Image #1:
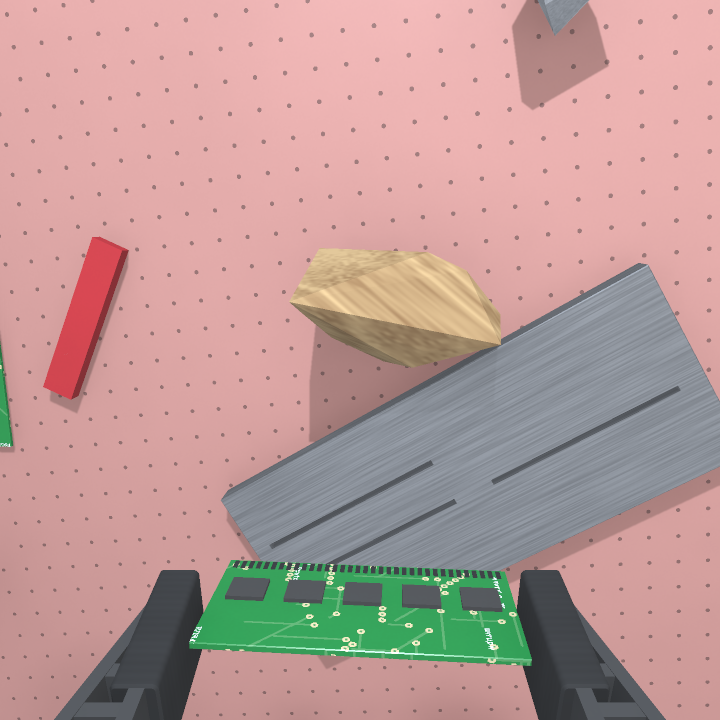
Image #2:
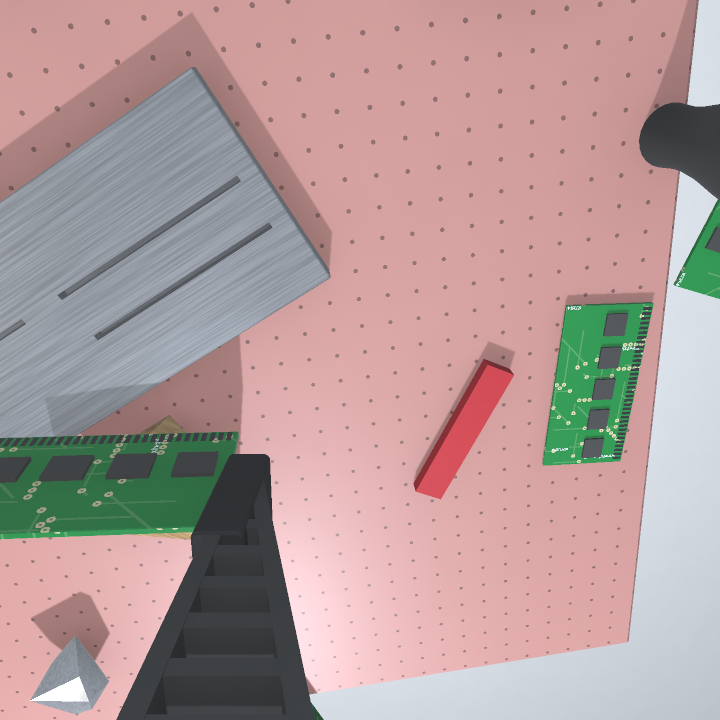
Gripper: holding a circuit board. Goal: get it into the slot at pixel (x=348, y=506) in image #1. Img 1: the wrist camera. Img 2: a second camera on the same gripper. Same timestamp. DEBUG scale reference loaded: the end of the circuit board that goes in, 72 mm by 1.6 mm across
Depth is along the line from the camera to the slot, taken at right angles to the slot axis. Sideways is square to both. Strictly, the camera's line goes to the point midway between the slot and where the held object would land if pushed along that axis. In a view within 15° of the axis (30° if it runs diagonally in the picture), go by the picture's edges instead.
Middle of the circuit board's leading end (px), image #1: (366, 567)
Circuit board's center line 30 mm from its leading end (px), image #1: (358, 640)
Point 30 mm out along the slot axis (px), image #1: (338, 545)
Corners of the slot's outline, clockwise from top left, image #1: (271, 543), (428, 461), (431, 466), (274, 548)
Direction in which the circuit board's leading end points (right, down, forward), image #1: [0.06, -0.20, 0.98]
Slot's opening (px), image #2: (181, 282)
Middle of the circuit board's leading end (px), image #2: (89, 437)
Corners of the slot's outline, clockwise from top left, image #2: (95, 334), (266, 223), (270, 229), (100, 338)
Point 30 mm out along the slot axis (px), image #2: (164, 314)
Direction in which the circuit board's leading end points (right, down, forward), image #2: [-0.06, -0.44, 0.90]
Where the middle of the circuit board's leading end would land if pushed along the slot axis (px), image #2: (149, 329)
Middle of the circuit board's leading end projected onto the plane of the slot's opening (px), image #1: (382, 466)

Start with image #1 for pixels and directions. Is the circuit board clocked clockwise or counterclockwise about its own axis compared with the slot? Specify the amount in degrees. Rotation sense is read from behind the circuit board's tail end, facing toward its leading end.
Clockwise, 32°

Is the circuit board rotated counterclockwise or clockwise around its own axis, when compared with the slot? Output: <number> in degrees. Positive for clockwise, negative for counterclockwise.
32

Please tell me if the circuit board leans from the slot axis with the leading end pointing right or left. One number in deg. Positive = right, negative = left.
-2

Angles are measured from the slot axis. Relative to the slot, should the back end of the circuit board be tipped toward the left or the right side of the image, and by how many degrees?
Toward the left side, 2 degrees

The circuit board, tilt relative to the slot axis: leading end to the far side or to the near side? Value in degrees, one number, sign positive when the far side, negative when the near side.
1

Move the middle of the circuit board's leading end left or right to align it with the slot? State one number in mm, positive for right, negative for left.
-9

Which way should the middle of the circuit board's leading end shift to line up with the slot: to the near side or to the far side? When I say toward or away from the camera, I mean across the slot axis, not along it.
Far side

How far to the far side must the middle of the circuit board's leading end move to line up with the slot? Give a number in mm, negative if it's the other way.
18

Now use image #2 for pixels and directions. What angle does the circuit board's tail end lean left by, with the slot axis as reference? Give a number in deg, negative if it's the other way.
1

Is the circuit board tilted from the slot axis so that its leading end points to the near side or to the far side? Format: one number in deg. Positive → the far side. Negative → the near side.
-2
